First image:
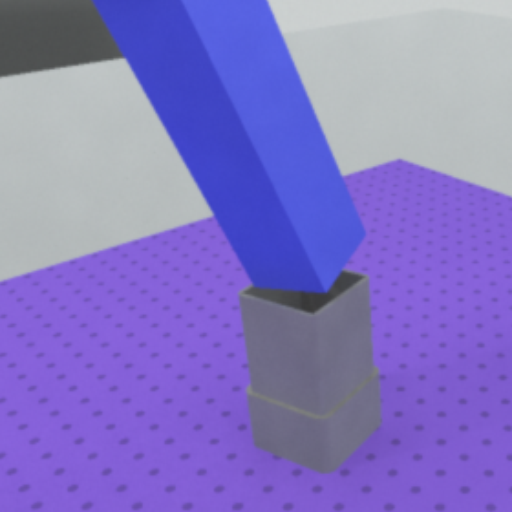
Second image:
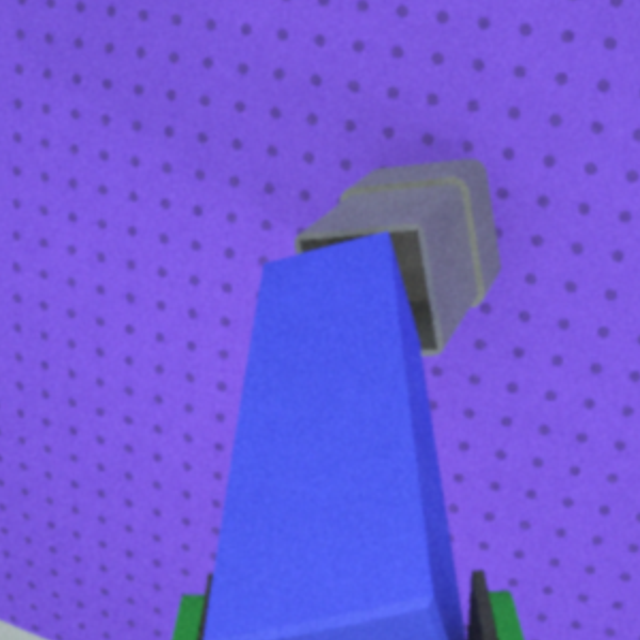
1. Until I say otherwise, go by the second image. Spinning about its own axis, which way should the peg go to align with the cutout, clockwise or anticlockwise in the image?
It should go clockwise.
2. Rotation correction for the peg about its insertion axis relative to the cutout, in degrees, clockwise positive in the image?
+4
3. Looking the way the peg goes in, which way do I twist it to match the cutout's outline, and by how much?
Clockwise, 4°
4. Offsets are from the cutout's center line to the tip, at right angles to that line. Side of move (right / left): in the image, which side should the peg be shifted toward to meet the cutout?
Right
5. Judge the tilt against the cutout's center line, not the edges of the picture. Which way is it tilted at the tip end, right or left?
left
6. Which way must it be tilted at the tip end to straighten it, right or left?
right
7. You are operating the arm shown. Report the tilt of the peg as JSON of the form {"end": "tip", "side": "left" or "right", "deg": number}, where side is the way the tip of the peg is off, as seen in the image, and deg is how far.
{"end": "tip", "side": "left", "deg": 19}
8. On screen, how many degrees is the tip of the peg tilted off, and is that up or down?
5°, up
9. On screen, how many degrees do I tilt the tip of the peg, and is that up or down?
5°, down
